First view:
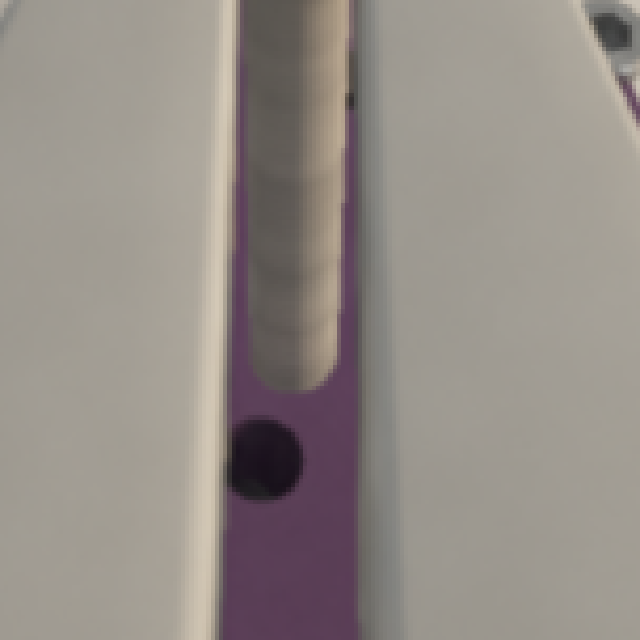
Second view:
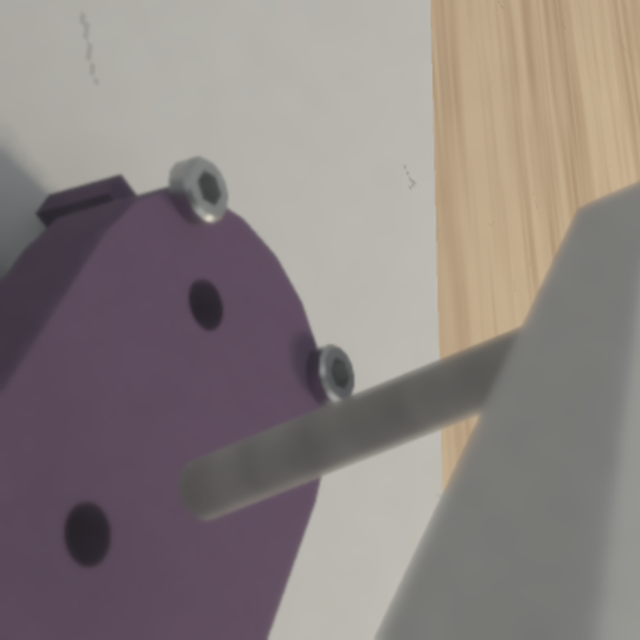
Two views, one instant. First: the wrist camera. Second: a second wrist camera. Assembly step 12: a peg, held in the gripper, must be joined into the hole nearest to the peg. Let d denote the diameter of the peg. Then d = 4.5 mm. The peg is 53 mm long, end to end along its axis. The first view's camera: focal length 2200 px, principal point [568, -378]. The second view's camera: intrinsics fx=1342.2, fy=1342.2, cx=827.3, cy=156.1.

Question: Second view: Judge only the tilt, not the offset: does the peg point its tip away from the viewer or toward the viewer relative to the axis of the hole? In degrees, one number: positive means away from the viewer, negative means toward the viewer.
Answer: 9
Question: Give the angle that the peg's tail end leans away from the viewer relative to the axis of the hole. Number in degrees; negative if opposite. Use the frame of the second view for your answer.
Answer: -9
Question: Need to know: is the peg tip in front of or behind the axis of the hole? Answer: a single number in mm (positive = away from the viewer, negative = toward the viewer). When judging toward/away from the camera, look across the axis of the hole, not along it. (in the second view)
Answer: 1
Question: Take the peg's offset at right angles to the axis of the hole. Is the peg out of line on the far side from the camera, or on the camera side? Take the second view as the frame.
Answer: On the far side from the camera, 1 mm.
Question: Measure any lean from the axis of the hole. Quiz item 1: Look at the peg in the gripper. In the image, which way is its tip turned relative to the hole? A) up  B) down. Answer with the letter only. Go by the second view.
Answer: B
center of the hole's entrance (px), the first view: [260, 459]
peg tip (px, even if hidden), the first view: [293, 356]
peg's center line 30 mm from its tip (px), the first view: [297, 18]
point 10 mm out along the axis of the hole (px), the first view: [297, 370]
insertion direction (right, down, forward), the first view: [-0.28, 0.70, 0.65]
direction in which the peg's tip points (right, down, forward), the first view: [-0.09, 0.72, 0.69]
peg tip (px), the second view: [197, 491]
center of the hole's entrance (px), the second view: [88, 534]
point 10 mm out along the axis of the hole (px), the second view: [209, 504]
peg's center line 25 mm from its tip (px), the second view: [475, 380]
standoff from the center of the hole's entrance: 9 mm
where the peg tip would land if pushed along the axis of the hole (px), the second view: [94, 516]
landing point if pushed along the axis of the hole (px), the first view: [262, 432]
